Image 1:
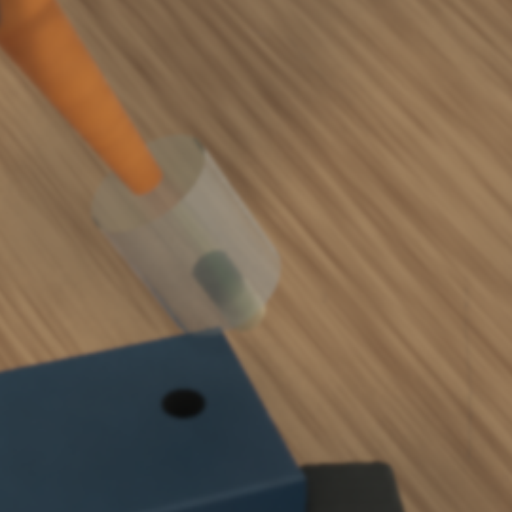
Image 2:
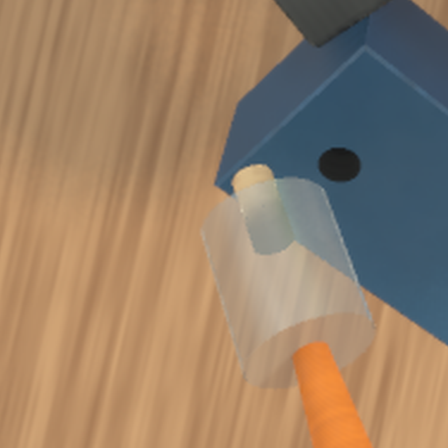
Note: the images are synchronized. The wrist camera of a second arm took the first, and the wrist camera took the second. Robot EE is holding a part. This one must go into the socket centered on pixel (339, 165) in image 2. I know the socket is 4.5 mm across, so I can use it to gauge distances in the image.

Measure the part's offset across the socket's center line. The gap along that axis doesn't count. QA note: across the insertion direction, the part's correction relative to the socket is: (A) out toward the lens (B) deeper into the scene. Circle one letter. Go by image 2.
B

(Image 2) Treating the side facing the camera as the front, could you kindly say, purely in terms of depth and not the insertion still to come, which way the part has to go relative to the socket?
Toward the back

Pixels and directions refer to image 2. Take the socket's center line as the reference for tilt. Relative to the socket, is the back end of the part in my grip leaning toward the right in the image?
Yes

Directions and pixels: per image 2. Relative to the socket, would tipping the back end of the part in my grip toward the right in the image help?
No

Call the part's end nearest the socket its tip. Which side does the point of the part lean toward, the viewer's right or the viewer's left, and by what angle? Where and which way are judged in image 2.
The viewer's left, 25°

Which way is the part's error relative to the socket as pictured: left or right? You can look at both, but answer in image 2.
Left

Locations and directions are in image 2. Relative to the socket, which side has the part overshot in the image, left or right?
Left

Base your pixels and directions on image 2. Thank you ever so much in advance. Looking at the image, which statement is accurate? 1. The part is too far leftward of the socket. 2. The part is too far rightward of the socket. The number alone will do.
1

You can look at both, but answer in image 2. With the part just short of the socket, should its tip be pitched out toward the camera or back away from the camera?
Back away from the camera

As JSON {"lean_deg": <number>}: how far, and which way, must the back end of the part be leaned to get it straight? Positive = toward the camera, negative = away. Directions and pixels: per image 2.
{"lean_deg": 16}

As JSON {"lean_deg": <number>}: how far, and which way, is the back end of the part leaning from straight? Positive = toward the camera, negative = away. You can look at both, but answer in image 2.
{"lean_deg": -16}
